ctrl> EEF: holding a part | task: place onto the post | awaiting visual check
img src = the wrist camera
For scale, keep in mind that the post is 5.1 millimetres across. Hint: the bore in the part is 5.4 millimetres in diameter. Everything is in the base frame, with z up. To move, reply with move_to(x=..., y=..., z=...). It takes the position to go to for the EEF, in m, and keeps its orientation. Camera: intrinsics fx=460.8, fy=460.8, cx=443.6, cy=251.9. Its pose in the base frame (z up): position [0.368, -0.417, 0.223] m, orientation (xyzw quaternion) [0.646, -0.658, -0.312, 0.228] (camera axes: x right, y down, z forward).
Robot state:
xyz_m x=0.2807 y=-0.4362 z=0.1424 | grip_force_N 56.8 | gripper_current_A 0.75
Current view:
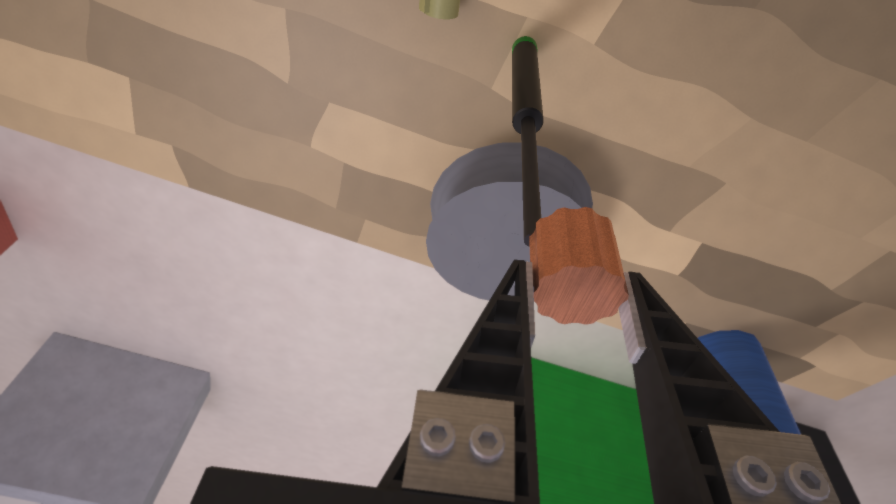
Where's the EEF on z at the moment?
0.1424 m
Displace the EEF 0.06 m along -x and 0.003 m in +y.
move_to(x=0.2207, y=-0.4332, z=0.1424)
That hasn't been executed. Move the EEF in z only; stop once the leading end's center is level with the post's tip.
move_to(x=0.2807, y=-0.4362, z=0.1422)
